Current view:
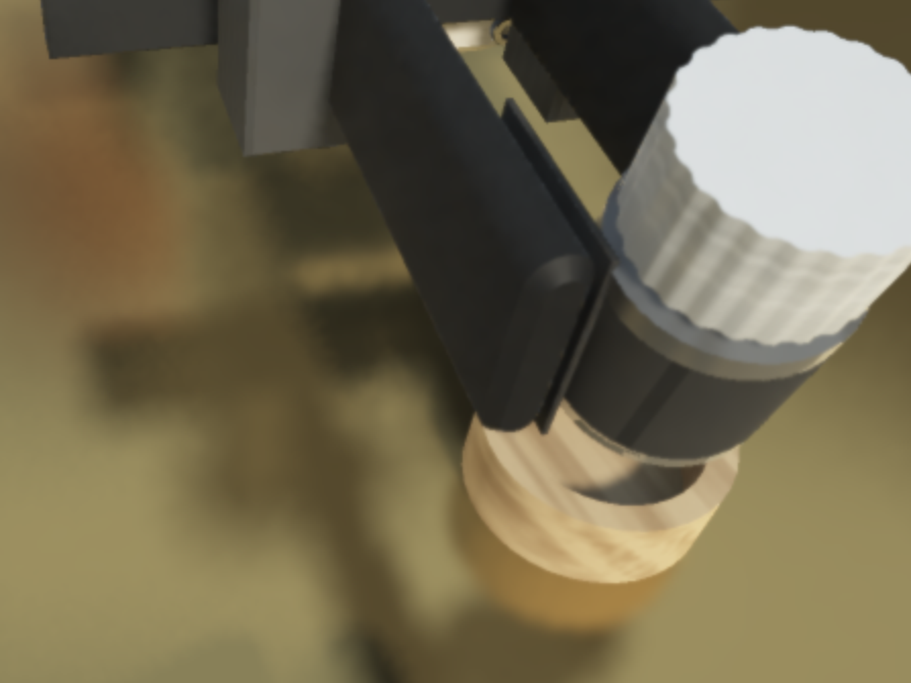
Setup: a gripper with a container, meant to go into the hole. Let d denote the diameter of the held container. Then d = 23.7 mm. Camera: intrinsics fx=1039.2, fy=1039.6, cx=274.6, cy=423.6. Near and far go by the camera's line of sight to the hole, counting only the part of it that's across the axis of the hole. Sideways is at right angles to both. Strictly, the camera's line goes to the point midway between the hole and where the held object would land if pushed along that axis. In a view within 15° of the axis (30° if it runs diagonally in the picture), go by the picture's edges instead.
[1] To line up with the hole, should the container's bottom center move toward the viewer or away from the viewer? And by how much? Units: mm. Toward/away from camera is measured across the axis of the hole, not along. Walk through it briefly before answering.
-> Bottom at (648, 373), hole at (608, 423)
Gap along the axis ≈ 19.2 mm
Pushed straight in, it lands at (594, 478)
Its miss has a component of 55.6 px toward the viewer
Scale that way ≈ 6.04 px/mm
Offset = 55.6 / 6.04 = 9.2 mm
Final answer: 9.2 mm away
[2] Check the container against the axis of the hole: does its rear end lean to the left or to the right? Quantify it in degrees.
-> 5 degrees right
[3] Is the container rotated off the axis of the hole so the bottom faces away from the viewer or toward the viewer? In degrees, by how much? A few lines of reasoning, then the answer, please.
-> If it were straight, the container would be seen about 47° from end-on
It's seen about 36° from end-on
Its rear end leans 47 - 36 = 11° toward the viewer, so its bottom points away from the viewer
Final answer: 11 degrees away
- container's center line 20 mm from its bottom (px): (725, 262)
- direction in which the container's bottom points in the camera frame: [-0.03, 0.45, 0.89]
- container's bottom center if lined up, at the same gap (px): (661, 316)
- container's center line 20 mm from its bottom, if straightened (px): (721, 229)
